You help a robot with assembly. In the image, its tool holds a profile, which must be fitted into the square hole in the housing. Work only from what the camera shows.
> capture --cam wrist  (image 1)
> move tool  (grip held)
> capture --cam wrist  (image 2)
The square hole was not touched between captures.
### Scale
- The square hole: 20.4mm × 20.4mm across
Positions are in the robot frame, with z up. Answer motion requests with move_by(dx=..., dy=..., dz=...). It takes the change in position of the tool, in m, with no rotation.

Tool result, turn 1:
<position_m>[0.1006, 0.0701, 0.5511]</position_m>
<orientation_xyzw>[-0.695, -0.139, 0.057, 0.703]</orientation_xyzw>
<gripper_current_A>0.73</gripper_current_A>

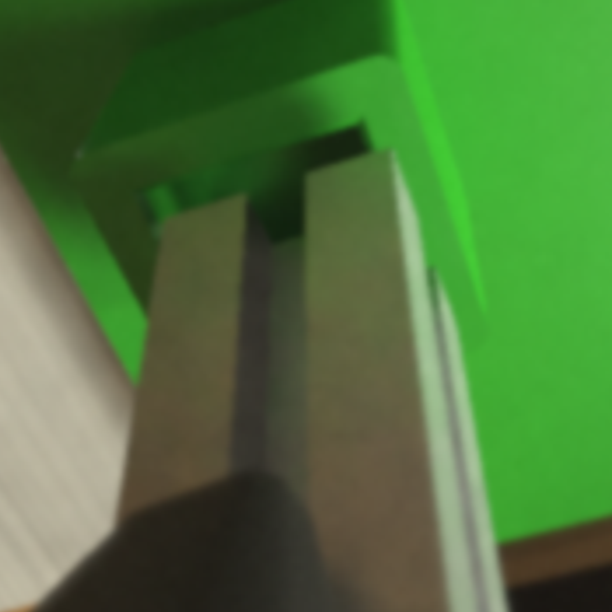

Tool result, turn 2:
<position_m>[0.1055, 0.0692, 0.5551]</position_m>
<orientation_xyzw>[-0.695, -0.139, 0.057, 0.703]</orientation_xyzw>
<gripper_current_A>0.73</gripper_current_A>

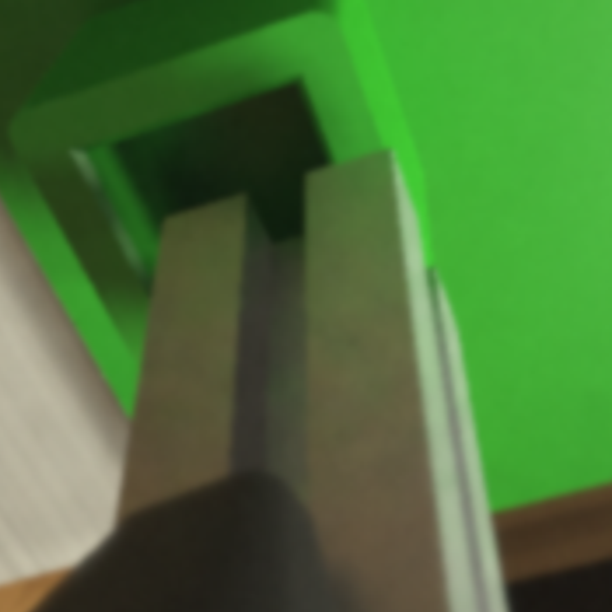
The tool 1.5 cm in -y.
move_by(dx=0.0000, dy=-0.0150, dz=0.0000)
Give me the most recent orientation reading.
[-0.695, -0.139, 0.057, 0.703]
